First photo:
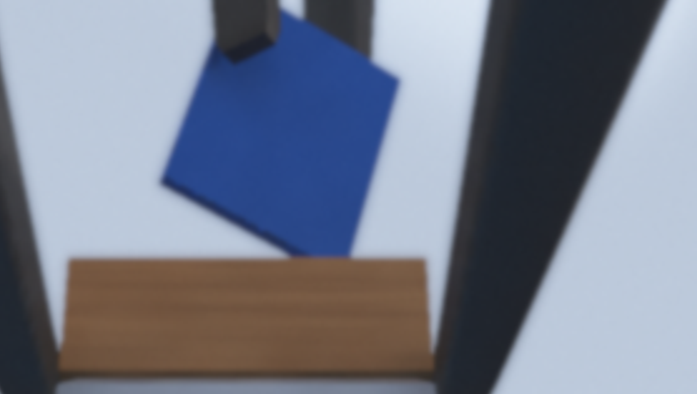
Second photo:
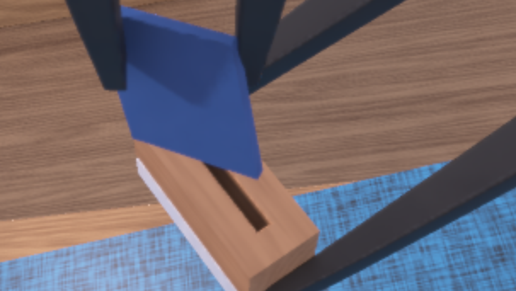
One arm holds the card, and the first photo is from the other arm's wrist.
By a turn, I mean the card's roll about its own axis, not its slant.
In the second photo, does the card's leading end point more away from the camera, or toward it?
away

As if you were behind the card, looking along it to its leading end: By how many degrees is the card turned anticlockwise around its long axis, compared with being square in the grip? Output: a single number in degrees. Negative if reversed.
-29
